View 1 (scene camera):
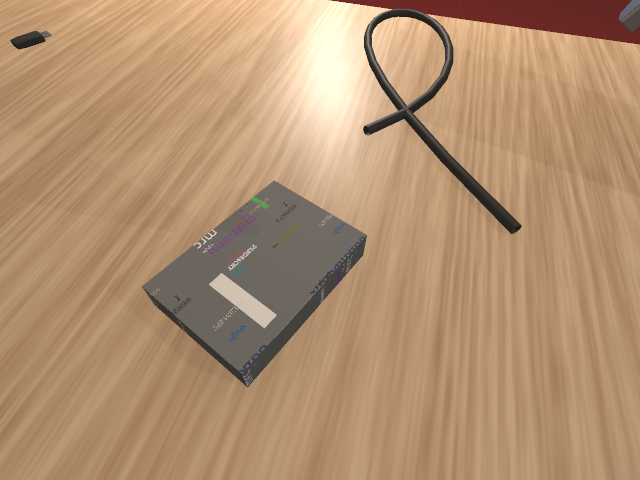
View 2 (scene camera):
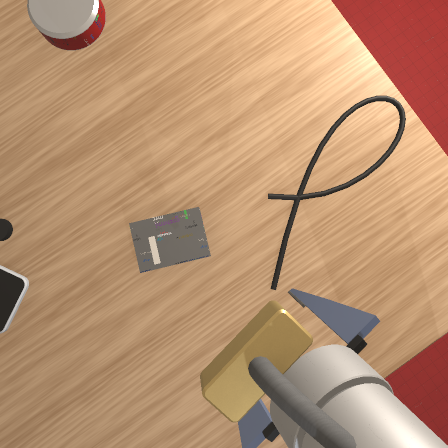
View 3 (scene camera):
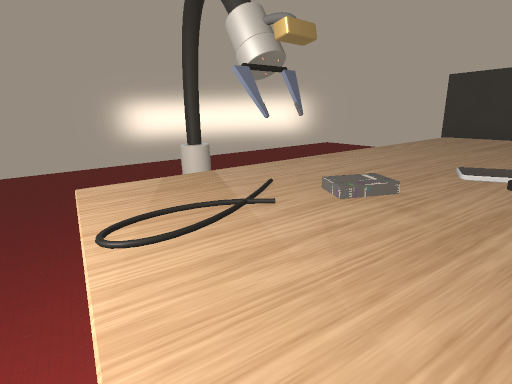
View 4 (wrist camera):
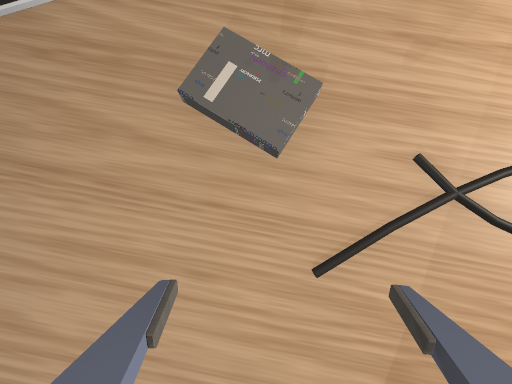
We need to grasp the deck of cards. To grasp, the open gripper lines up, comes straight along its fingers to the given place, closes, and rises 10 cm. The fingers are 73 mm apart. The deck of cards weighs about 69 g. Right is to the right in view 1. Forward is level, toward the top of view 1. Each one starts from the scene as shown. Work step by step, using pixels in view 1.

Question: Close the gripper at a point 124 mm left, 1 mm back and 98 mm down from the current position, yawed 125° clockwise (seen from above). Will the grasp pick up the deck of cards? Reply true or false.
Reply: Open fingertips: (216, 231) and (322, 317)
Their height above the table: 6 mm
Way in: clear.
The fingers overlap it by 14 mm from their tips.
Width at the pads: 60 mm
Once gripped, the pads press on it head-on.
Weight: about 69 g
Center of mass: (262, 269)
The pads can hold that.
Answer: true

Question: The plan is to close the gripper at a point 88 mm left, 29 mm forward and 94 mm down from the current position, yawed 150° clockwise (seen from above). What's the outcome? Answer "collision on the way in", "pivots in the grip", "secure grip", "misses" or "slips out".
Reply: Open fingertips: (313, 176) and (372, 275)
Their height above the table: 9 mm
Way in: clear.
The fingers overlap it by 10 mm from their tips.
They meet a corner or a slope.
That's too steep for friction to hold.
Answer: slips out

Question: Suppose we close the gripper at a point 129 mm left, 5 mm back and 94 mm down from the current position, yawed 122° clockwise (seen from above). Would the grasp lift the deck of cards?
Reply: Open fingertips: (202, 236) and (315, 321)
Their height above the table: 9 mm
Way in: clear.
The fingers overlap it by 10 mm from their tips.
Width at the pads: 59 mm
Once gripped, the pads press on it head-on.
Weight: about 69 g
Center of mass: (262, 269)
The pads can hold that.
Answer: Yes.

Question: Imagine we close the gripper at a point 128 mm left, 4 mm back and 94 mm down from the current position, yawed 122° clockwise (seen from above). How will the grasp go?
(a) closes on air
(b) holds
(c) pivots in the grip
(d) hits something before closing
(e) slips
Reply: Open fingertips: (204, 233) and (316, 318)
Their height above the table: 10 mm
Way in: clear.
The fingers overlap it by 9 mm from their tips.
Width at the pads: 59 mm
Once gripped, the pads press on it head-on.
Weight: about 69 g
Center of mass: (262, 269)
The pads can hold that.
Answer: b
